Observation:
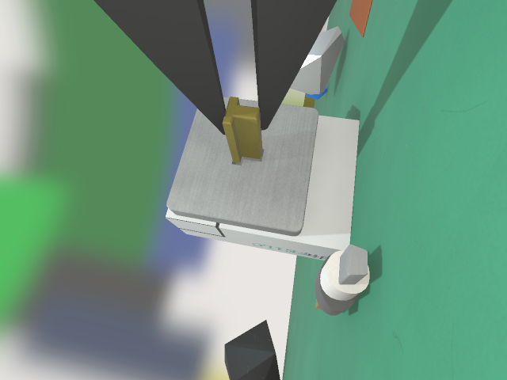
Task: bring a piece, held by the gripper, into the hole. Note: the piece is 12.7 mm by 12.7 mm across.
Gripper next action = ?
It's lined up and straight, so push it straight in.

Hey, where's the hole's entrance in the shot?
(248, 153)

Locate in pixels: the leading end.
(248, 152)

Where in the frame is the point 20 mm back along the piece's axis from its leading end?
(245, 130)

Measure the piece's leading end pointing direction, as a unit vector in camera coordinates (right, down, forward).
[0.06, 0.38, 0.92]

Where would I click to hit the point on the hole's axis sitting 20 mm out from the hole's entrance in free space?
(245, 131)

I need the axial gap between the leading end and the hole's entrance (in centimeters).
0.0 cm

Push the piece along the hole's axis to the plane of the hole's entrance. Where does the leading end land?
(248, 153)

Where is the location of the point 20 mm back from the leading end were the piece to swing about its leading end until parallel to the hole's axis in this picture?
(245, 130)
